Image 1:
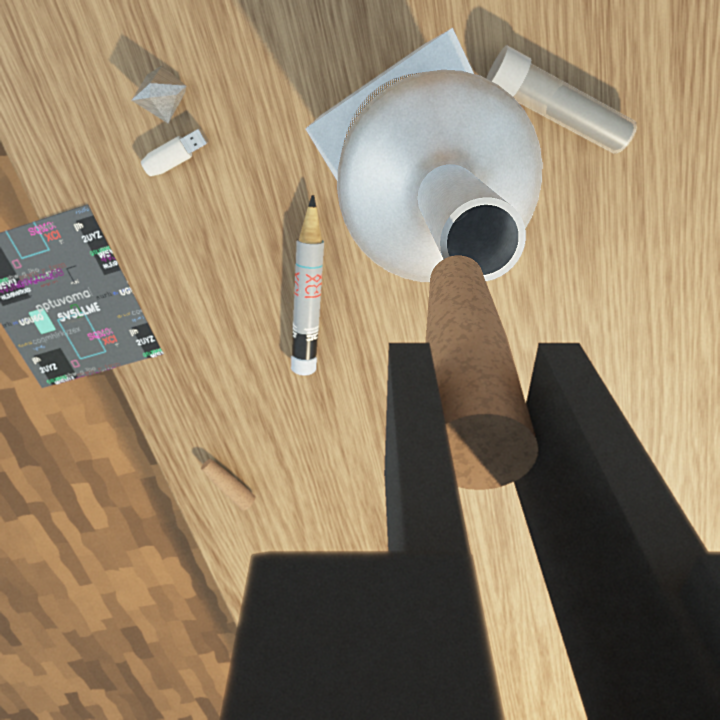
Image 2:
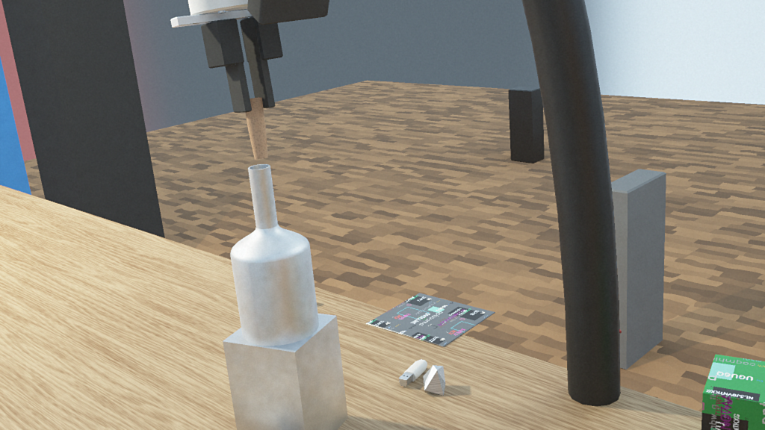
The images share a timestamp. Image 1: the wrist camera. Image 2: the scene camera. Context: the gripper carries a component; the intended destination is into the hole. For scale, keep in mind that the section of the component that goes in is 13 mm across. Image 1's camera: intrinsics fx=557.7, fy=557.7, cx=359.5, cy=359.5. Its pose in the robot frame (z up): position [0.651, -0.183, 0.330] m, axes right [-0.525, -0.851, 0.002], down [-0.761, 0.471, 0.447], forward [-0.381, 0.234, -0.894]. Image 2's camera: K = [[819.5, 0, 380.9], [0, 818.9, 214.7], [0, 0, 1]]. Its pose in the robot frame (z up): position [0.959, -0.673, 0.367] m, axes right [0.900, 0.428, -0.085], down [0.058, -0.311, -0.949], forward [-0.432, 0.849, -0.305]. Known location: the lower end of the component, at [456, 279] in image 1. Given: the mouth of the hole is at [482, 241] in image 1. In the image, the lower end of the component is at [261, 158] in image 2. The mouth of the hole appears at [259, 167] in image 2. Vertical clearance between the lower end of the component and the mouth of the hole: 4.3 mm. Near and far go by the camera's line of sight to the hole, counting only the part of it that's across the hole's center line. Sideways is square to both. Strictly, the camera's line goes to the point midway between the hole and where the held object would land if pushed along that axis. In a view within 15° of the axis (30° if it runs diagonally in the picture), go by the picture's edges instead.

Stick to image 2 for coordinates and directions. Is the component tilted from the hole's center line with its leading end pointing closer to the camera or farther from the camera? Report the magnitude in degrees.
closer, 11.5°

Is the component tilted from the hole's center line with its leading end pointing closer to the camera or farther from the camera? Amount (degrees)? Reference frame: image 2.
closer, 11.5°

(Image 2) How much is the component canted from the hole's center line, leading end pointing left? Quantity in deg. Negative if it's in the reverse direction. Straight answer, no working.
-0.7

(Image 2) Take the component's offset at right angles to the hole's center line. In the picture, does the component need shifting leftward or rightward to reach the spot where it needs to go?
It needs shifting leftward.

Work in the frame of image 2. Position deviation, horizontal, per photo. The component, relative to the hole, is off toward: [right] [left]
Right

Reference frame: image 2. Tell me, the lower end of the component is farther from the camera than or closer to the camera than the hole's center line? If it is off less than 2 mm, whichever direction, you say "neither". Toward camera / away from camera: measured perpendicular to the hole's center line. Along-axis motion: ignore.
farther
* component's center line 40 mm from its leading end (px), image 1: [477, 428]
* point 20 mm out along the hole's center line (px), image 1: [507, 273]
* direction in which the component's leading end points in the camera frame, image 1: [0.07, -0.61, 0.79]
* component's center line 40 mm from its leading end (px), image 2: [253, 104]
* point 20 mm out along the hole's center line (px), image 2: [255, 140]
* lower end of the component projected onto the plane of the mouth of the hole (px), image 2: [262, 164]
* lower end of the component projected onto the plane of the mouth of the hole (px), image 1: [452, 272]
